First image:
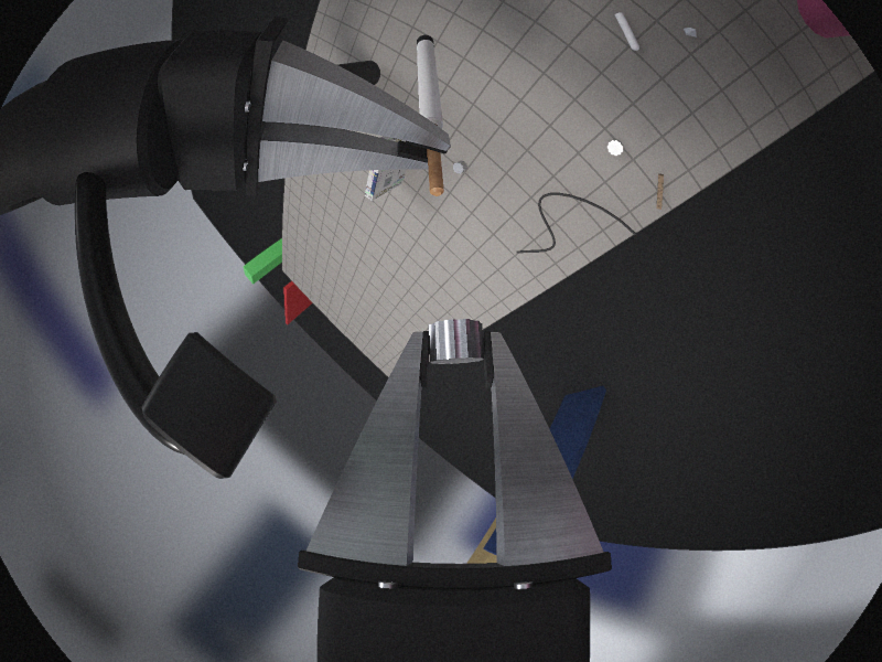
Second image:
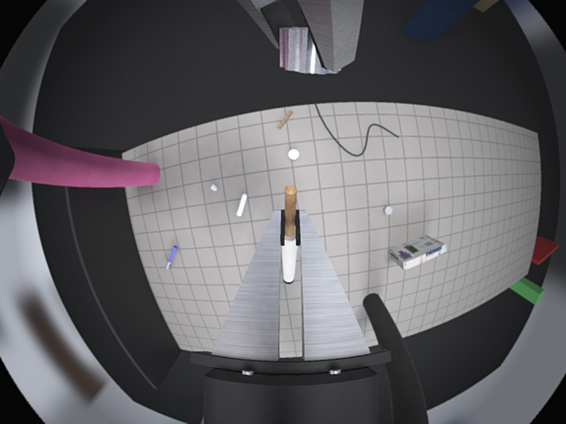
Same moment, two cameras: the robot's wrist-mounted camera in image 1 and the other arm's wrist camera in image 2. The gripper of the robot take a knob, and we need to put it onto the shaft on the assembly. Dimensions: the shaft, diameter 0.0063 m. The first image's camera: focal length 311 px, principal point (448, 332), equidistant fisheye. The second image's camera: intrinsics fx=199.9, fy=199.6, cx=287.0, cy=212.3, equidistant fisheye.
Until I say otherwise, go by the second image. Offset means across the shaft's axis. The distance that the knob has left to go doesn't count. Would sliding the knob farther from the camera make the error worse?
Yes
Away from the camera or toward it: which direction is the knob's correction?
Toward the camera.
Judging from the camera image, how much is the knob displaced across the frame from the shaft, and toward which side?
5.8 mm toward the right
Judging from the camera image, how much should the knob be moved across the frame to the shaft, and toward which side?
5.8 mm toward the left
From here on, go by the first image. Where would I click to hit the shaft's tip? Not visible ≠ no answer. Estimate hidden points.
(437, 193)
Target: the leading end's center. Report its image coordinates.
(455, 325)
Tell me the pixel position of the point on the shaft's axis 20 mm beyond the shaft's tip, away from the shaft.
(440, 232)
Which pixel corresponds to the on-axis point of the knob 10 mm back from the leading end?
(456, 350)
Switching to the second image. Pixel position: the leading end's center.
(310, 66)
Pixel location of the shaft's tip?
(290, 187)
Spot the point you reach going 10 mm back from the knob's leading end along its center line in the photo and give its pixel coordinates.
(312, 40)
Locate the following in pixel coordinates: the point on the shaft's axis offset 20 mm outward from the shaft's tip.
(291, 156)
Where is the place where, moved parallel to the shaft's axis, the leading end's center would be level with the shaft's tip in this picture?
(302, 177)
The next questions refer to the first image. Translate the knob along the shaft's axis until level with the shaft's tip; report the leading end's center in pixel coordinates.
(444, 204)
